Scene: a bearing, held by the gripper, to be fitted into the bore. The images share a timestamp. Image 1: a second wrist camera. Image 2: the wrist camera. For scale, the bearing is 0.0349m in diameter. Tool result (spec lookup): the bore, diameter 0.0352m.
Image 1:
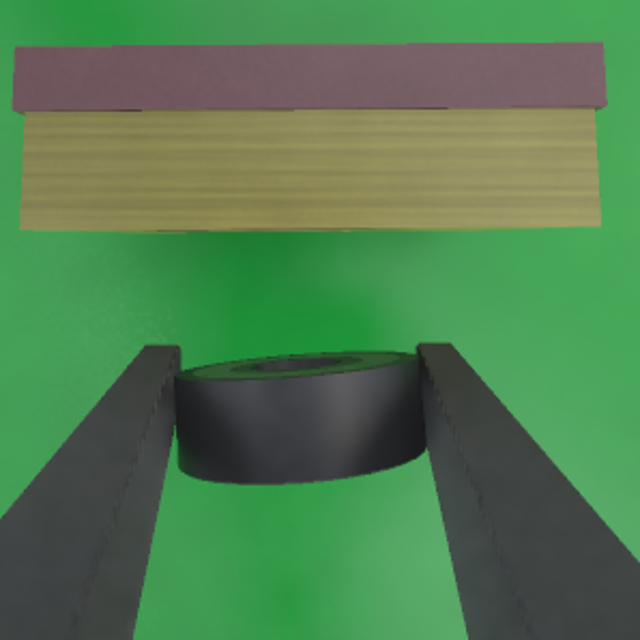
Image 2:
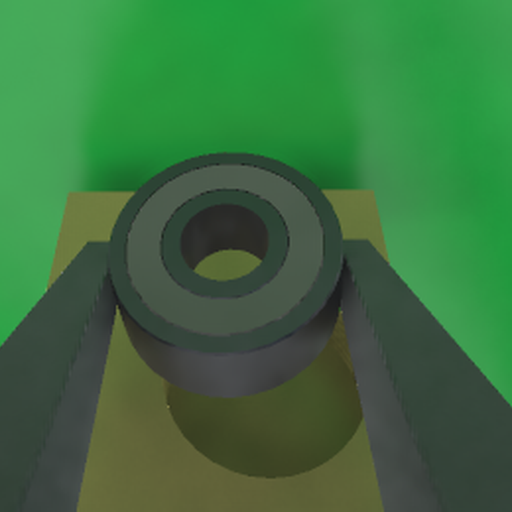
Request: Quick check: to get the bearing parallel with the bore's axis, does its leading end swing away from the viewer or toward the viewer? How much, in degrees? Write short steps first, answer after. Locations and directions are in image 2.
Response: If it were straight, the bearing would be seen about 35° from end-on
It's seen about 32° from end-on
Its back end leans 35 - 32 = 3° toward the viewer, so its leading end points away from the viewer
Answer: Toward, 3°
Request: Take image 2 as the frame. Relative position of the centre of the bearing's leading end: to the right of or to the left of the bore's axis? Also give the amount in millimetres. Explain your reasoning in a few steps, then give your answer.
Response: Leading end at (230, 285), bore at (265, 367)
Gap along the axis ≈ 19.1 mm
Pushed straight in, it lands at (230, 352)
Its miss has a component of 35.3 px to the left
Scale that way ≈ 5.8 px/mm
Offset = 35.3 / 5.8 = 6.1 mm
Answer: Left, 6.1 mm
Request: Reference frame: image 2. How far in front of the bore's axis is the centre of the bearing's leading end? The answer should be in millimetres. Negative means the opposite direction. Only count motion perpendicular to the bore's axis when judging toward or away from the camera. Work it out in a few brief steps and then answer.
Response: Image 2: leading end at (230, 285), bore at (265, 367)
Image 1: leading end at (296, 364), bore at (253, 230)
Let g be the gap along the axis, d the offset away from image 2's camera, and s the offset to the right in image 2
s ≈ -6.1 mm
In image 2 it looks 11.4 mm out along the axis: 0.49 g + 0.87 d + 0.04 s = 11.4
In image 1 it looks 19.2 mm out along the axis: 1.0 g + 0.01 d = 19.2
Solving: g = 19.2 mm, d = 2.6 mm
Answer: -2.6
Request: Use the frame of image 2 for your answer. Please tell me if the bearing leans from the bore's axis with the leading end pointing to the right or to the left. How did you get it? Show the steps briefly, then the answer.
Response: Leading end at (230, 285)
10 mm back along its center line: (225, 248)
If it were straight, that would be at (230, 245)
The difference has a component of 4.3 px to the left
At about 6.66 px/mm, that's 4.3 / 6.66 = 0.6 mm
Its back end leans asin(0.6 / 10) = 3° that way, so its leading end points to the right
Answer: Right
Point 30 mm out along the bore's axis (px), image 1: (253, 448)
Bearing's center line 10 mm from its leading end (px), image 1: (301, 437)
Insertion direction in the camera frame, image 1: [-0.01, -0.99, 0.14]
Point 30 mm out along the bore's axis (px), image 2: (270, 256)
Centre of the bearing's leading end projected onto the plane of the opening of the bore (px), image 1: (295, 230)
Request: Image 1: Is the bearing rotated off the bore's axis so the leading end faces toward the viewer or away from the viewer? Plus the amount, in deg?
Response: Away, 4°
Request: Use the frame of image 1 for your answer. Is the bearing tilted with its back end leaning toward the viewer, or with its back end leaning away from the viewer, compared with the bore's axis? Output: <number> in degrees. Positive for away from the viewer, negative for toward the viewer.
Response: -4
